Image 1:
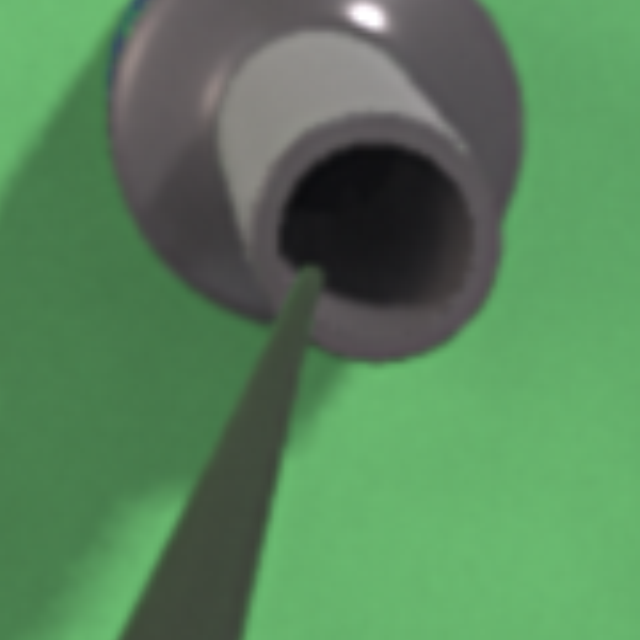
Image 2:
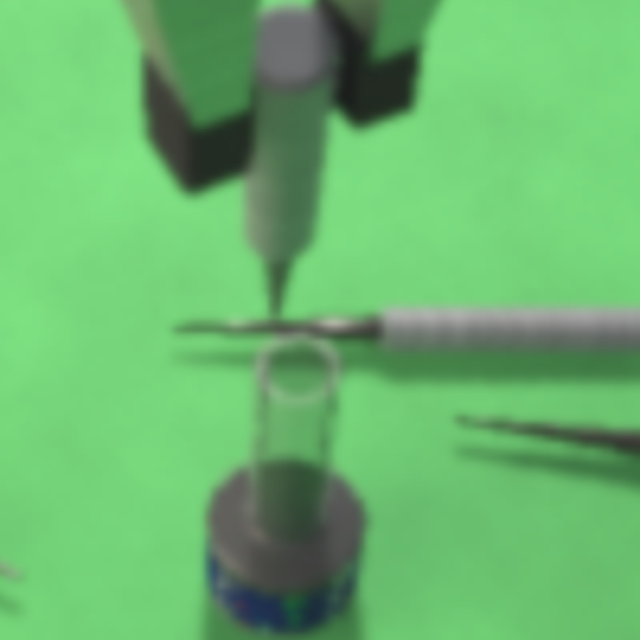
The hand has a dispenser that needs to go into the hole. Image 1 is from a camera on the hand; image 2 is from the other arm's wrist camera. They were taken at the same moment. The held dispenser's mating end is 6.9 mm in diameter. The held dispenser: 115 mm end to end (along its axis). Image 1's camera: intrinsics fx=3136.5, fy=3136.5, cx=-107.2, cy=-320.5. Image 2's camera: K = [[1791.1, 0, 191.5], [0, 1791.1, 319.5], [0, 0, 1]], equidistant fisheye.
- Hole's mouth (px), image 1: (376, 238)
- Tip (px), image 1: (311, 276)
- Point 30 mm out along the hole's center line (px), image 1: (426, 333)
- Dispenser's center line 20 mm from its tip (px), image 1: (247, 459)
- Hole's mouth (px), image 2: (298, 368)
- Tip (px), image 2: (275, 315)
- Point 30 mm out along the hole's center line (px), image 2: (306, 263)
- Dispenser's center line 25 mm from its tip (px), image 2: (277, 274)
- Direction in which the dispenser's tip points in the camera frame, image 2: [0.03, 0.25, 0.97]
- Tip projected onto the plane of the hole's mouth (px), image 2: (271, 377)
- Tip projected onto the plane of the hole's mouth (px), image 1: (291, 223)

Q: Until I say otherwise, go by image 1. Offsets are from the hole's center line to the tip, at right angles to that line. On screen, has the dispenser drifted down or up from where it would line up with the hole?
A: Up

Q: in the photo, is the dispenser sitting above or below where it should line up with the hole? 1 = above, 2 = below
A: 1

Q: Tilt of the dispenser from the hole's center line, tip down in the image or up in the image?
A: Up

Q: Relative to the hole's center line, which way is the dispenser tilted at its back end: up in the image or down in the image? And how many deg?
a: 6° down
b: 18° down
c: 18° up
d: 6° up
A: b

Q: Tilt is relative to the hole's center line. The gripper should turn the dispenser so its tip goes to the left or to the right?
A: So the tip goes to the left.

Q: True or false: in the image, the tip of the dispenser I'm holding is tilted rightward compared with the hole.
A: True

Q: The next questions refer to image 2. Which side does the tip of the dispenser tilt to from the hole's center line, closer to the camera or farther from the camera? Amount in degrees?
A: 22° farther

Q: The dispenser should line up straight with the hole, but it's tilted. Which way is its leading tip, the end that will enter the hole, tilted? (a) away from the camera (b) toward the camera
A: a

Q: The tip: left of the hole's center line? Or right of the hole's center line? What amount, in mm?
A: 5 mm left

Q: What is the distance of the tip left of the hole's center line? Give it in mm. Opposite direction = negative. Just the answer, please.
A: 5
